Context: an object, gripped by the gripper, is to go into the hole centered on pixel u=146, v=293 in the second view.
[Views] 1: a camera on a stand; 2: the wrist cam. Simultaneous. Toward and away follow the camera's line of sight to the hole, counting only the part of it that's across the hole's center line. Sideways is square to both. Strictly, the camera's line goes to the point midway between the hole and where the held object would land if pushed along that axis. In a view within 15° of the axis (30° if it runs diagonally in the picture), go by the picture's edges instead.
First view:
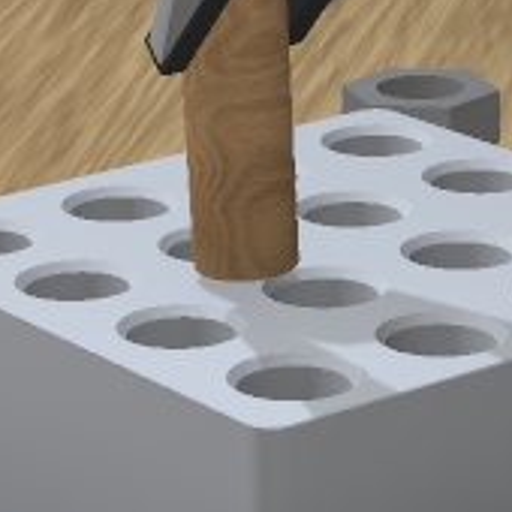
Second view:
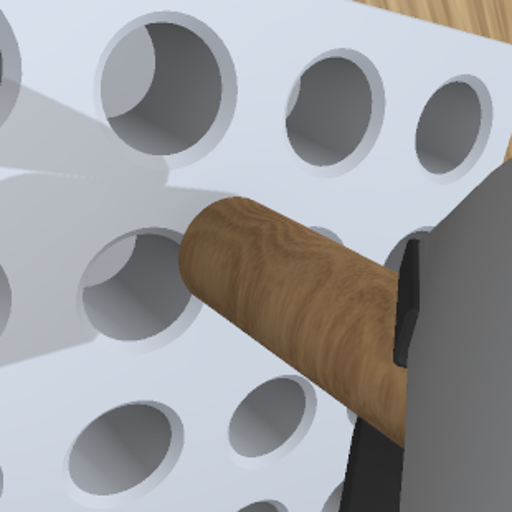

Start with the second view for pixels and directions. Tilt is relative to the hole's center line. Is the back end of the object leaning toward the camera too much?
Yes

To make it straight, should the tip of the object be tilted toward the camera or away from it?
The tip should be tilted 2° toward the camera.

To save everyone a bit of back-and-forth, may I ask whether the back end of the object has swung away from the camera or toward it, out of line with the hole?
Toward

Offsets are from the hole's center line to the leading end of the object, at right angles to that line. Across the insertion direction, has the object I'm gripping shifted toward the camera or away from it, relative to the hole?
It has shifted away from the camera.

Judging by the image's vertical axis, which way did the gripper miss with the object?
Up

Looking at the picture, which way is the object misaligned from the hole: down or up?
Up

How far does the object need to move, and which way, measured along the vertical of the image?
16 mm toward the bottom

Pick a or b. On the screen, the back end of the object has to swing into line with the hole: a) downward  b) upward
a

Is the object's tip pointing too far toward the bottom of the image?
Yes

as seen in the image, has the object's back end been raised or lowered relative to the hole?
it's been raised.
